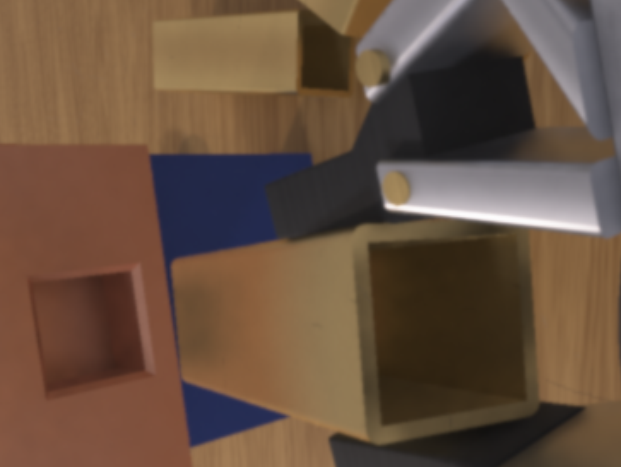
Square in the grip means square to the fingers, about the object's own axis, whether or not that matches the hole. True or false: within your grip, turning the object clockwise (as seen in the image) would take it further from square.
True
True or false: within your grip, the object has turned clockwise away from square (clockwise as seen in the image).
True
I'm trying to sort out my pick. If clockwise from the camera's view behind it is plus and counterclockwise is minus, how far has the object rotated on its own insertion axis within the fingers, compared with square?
11°
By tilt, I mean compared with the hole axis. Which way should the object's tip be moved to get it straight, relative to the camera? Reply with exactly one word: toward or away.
toward
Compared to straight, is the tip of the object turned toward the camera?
No
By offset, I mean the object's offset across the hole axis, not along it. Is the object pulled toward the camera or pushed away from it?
pushed
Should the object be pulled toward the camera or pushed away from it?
pulled
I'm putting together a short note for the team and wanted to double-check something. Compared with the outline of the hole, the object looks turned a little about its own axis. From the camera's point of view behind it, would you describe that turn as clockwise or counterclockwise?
Clockwise
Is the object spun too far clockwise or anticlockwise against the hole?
clockwise
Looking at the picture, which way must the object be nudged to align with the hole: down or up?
Down
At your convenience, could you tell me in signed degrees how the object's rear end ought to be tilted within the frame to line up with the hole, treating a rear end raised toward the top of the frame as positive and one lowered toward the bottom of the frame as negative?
+2°
